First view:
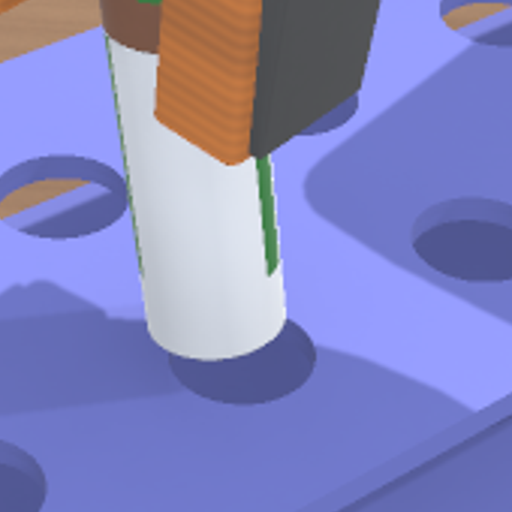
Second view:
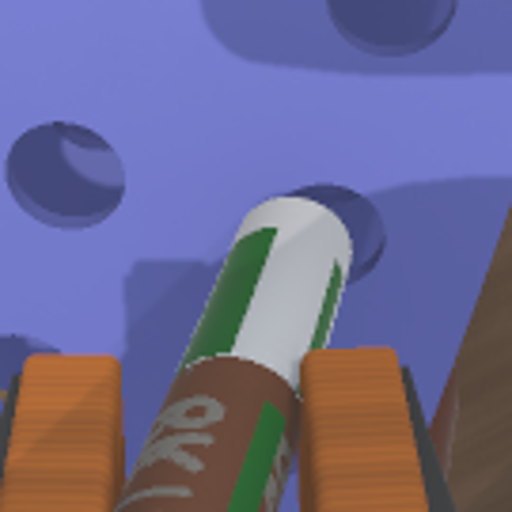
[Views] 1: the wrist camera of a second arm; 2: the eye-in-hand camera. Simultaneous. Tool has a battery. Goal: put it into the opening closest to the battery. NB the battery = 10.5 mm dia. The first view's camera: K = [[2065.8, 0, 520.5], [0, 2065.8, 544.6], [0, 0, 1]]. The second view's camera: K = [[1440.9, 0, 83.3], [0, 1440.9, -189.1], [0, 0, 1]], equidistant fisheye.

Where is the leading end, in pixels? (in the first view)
[217, 321]

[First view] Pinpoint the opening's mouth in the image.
[242, 354]

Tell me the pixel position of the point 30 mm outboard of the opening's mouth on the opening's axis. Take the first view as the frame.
[241, 12]

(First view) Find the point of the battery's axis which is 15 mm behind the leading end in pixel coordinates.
[196, 151]

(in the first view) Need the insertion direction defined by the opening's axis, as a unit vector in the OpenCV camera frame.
[-0.10, 0.69, 0.72]

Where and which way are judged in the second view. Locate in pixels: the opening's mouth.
[323, 237]

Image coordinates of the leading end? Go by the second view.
[294, 245]

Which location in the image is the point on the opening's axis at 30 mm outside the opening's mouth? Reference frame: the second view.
[307, 440]

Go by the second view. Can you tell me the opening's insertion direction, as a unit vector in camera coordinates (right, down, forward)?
[0.19, -0.23, 0.95]

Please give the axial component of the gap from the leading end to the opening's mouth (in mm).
1.8 mm

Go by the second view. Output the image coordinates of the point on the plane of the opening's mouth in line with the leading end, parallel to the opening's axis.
[295, 235]

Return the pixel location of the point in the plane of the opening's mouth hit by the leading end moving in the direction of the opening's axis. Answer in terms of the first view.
[217, 339]

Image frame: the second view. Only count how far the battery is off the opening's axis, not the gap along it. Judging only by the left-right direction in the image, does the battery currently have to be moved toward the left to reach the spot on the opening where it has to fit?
No

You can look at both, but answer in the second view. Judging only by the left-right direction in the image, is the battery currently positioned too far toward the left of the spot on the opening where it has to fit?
Yes

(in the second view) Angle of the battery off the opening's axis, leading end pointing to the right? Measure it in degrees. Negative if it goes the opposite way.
7

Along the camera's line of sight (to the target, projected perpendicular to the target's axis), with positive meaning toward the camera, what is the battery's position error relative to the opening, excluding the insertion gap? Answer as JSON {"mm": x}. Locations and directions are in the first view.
{"mm": -1.8}

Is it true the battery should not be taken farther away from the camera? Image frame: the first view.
Yes
